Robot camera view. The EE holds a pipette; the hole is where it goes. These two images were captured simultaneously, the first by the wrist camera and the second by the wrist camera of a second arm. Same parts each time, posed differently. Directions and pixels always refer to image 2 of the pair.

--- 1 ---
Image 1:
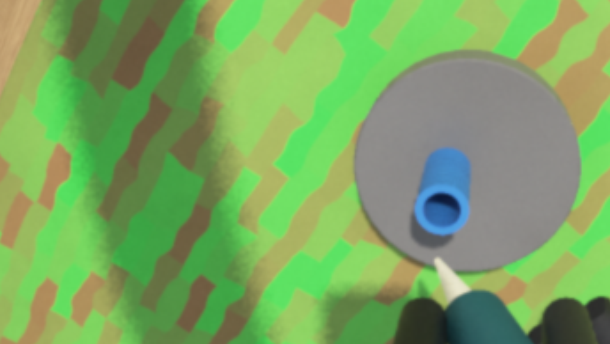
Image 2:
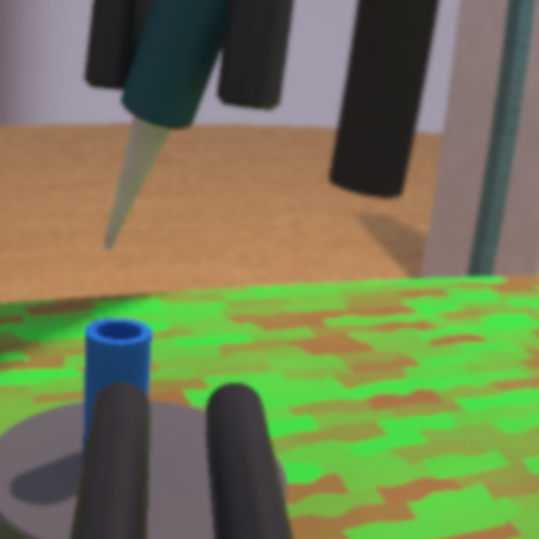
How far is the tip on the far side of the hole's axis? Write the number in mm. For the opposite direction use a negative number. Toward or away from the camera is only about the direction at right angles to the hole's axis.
-5.1

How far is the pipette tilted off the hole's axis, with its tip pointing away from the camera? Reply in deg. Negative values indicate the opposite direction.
9

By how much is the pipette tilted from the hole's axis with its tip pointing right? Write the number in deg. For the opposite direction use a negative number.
-16
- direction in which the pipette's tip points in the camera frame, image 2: [-0.33, 0.77, 0.54]

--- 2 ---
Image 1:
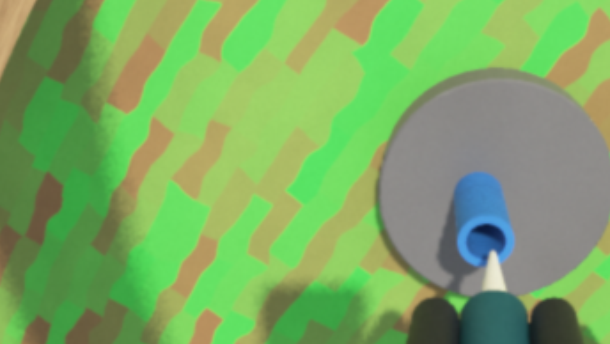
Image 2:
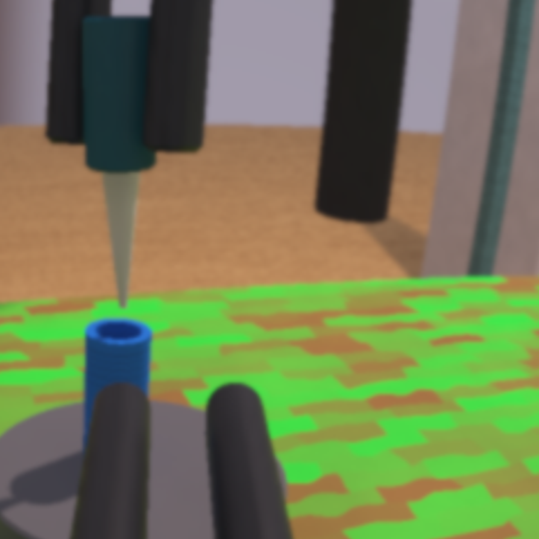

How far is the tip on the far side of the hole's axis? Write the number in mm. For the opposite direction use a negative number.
-1.4

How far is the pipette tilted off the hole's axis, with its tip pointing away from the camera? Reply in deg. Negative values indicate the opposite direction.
-2

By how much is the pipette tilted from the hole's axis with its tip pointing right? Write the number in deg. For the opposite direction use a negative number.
3
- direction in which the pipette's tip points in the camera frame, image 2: [0.00, 0.91, 0.42]
